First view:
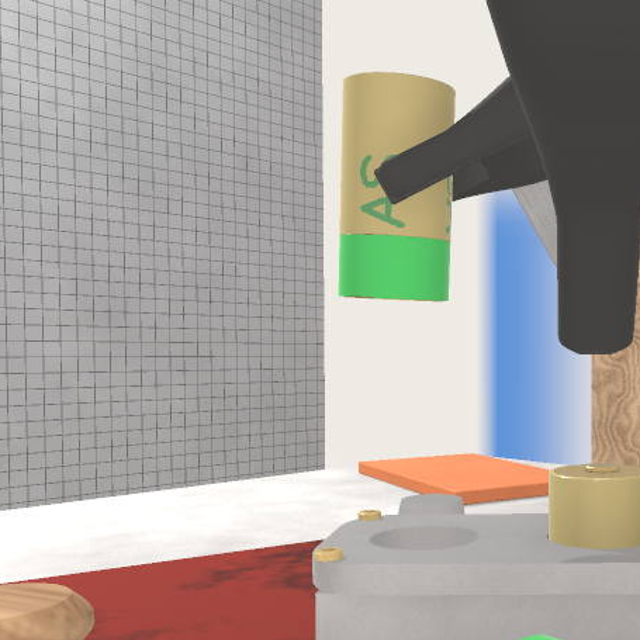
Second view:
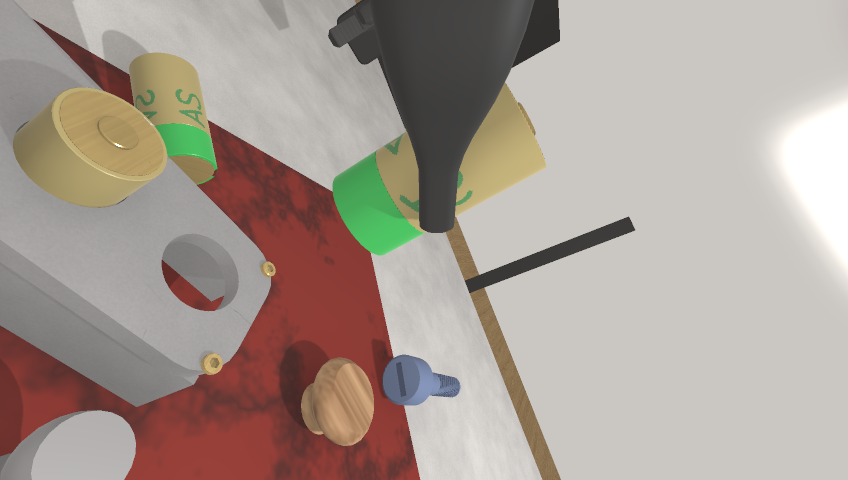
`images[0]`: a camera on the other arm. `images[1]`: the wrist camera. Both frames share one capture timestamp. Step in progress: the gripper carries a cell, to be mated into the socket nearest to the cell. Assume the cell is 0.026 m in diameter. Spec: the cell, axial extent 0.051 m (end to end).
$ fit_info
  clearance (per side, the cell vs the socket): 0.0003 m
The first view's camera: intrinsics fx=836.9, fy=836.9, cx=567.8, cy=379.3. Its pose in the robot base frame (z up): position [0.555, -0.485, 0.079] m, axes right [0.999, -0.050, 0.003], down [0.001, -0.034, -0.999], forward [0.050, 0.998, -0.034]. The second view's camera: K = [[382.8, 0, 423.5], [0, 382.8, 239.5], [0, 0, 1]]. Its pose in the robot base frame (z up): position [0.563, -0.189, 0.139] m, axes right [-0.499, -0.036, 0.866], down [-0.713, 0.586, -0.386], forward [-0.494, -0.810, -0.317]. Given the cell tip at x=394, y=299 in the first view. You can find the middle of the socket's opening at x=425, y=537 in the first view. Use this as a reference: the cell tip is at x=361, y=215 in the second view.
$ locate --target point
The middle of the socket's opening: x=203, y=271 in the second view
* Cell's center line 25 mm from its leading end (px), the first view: x=397, y=194
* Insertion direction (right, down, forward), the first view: [0.00, 1.00, 0.03]
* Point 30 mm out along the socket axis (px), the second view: x=272, y=235
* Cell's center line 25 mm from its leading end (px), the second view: x=436, y=171
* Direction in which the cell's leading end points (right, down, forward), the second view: [-0.85, 0.45, 0.29]
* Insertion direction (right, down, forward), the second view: [-0.87, 0.39, 0.32]
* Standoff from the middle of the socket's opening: 57.8 mm
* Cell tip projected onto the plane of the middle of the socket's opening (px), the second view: x=220, y=285
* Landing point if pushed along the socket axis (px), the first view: x=395, y=537

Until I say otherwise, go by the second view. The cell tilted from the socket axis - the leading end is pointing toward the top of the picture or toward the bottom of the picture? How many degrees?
3.5° down

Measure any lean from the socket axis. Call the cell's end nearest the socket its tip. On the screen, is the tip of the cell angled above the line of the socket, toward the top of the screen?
No

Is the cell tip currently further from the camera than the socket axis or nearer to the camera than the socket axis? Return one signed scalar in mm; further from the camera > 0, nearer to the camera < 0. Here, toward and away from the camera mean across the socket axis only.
+2.9

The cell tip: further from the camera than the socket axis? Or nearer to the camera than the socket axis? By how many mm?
2.9 mm further

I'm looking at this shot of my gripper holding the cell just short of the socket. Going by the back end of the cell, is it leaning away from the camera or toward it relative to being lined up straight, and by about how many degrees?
Away from the camera, 2.4°

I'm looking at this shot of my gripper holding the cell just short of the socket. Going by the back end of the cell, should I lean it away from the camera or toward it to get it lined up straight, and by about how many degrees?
Toward the camera, 2.4°

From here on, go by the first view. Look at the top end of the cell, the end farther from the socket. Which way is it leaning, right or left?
Right

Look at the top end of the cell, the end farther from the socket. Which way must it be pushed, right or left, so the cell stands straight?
Left
